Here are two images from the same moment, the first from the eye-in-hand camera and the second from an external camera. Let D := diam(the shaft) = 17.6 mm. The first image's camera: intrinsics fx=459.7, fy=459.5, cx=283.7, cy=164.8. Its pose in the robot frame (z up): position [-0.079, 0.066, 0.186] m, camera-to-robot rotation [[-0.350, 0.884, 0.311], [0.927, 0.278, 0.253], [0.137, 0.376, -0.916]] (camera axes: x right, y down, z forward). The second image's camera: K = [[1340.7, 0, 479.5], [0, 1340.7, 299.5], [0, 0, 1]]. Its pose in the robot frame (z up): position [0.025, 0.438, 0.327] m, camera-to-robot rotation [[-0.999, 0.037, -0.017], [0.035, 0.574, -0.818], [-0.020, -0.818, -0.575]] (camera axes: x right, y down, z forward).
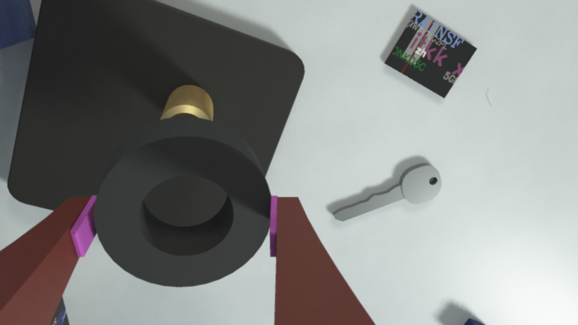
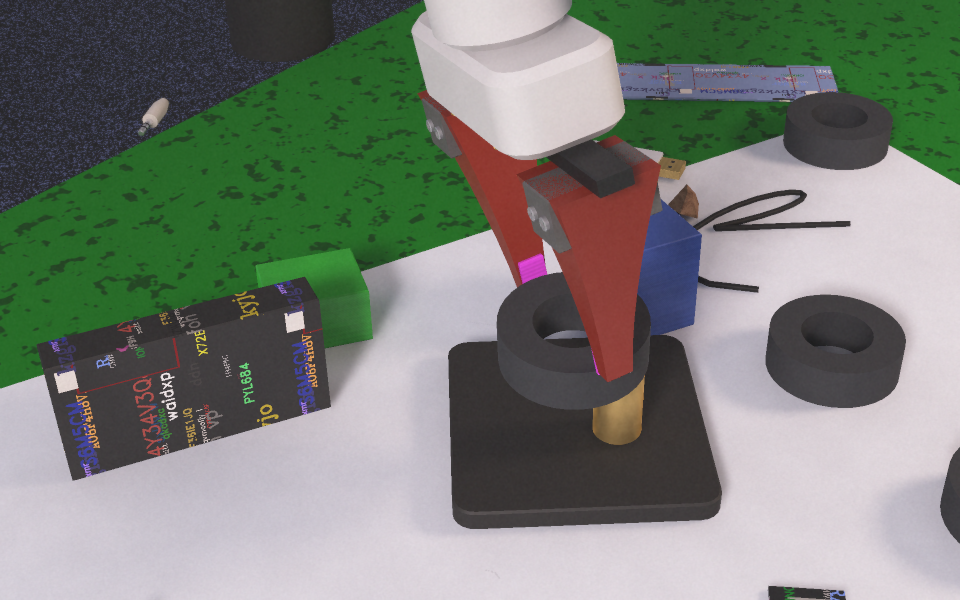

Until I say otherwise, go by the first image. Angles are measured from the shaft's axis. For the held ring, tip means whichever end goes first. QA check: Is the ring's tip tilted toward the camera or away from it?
The tip is tilted 2° toward the camera.

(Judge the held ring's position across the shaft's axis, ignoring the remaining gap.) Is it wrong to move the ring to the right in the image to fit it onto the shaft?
Yes

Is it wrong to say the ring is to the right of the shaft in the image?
No

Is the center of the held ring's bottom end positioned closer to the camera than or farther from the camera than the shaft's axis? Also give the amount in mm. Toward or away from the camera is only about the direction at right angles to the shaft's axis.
farther, 17.6 mm

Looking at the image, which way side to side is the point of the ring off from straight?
Left

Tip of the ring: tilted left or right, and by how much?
Left by 5°
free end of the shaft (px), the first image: (185, 132)
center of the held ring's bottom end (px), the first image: (185, 190)
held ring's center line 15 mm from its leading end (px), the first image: (187, 214)
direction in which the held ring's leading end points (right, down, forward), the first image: [-0.21, -0.42, 0.88]
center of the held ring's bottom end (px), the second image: (573, 357)
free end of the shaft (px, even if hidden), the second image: (620, 358)
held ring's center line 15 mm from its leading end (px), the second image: (573, 324)
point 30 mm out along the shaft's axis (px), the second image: (623, 287)
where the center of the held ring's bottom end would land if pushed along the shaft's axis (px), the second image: (572, 370)
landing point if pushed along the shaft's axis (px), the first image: (186, 183)

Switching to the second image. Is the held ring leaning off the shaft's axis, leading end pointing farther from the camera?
yes

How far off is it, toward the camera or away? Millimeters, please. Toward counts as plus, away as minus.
+7.6 mm

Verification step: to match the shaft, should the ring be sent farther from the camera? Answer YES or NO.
YES
